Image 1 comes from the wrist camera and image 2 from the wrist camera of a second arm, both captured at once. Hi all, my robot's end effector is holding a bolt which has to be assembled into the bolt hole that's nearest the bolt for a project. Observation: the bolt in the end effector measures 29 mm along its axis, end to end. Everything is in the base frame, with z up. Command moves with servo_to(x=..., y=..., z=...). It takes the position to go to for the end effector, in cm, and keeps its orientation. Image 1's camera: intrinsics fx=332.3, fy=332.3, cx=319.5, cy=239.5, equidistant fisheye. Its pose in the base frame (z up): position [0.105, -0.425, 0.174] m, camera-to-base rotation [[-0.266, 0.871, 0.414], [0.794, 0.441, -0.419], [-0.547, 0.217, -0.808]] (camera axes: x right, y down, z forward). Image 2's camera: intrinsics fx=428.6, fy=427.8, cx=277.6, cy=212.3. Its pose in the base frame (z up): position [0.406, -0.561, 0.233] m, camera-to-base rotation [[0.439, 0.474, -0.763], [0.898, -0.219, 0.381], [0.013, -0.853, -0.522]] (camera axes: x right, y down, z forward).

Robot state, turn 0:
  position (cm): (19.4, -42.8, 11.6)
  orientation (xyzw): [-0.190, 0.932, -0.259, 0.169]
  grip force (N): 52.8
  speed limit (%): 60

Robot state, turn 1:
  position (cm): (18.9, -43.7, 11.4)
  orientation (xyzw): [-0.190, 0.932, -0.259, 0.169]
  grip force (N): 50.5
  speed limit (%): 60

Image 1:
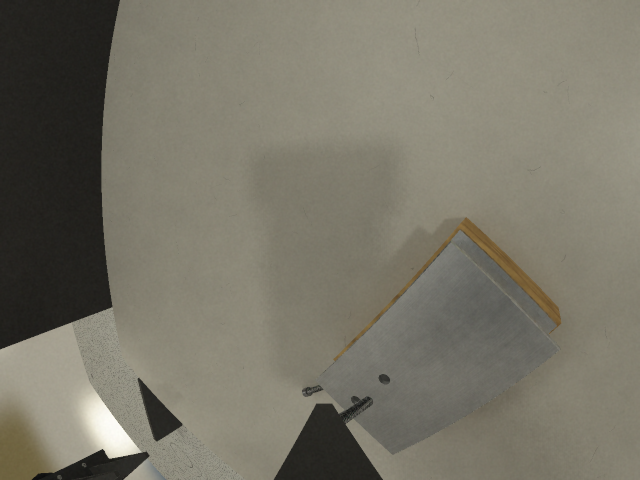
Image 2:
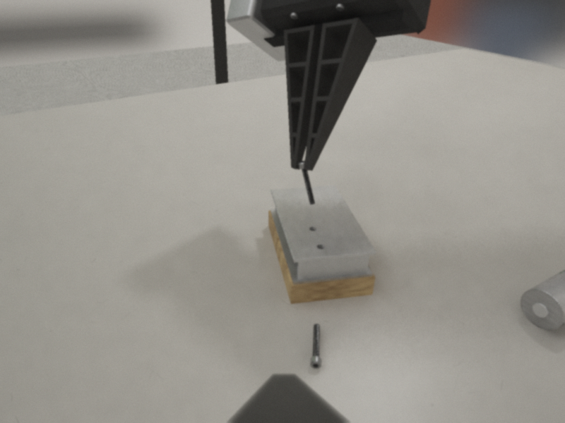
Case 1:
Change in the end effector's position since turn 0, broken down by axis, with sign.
(-0.5, -0.9, -0.2)
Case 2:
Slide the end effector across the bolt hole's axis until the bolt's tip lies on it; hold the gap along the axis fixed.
servo_to(x=19.2, y=-43.7, z=11.4)
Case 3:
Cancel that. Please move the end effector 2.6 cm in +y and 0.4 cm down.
servo_to(x=18.9, y=-41.1, z=11.0)
